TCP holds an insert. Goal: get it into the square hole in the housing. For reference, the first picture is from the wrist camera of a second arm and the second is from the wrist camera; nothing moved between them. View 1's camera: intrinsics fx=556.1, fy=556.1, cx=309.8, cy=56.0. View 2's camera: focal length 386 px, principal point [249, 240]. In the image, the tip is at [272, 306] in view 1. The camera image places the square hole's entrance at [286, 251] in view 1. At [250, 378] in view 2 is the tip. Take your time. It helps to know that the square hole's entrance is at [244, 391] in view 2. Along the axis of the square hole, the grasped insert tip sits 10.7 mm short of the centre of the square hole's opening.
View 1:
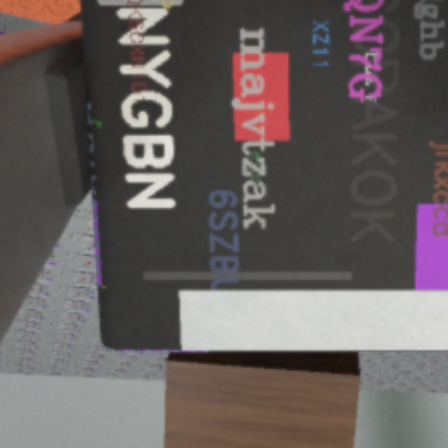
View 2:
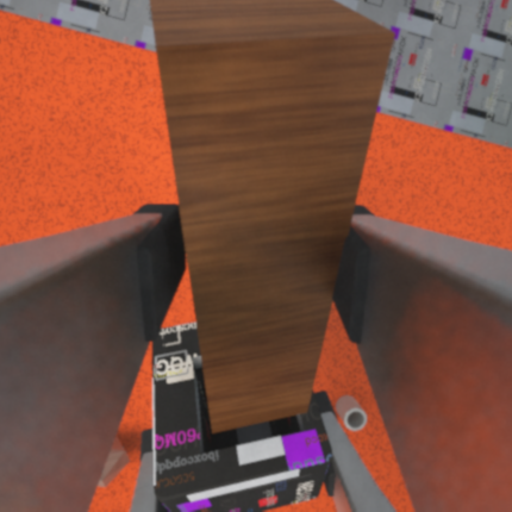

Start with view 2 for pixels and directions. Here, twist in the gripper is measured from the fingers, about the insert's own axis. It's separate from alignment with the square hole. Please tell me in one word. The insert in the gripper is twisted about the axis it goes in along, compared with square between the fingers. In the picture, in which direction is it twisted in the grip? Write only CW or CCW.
CCW
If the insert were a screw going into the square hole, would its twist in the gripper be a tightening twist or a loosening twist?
It would be a loosening twist of 13 degrees.
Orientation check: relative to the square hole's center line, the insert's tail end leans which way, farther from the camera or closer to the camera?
farther
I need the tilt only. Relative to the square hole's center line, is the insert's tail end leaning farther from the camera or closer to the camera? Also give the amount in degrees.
farther, 3°
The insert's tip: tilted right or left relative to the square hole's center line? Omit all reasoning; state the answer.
left
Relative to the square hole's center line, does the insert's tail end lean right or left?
right
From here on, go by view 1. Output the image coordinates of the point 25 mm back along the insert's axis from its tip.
[265, 421]
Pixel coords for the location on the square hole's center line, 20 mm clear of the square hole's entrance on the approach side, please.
[287, 350]
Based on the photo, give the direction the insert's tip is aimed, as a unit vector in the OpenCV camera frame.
[0.07, -0.98, -0.19]
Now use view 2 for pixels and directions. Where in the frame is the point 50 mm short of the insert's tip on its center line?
[251, 280]
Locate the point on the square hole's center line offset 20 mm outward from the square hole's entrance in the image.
[240, 365]
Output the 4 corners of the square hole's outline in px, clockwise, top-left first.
[191, 357], [279, 339], [304, 430], [201, 454]
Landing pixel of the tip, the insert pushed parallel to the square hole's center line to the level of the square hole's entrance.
[251, 391]
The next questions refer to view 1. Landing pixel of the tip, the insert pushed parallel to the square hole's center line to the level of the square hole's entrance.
[271, 253]
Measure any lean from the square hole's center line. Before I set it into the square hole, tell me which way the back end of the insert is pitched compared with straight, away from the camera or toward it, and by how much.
Away from the camera by 3°
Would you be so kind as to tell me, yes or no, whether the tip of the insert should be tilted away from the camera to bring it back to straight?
Yes
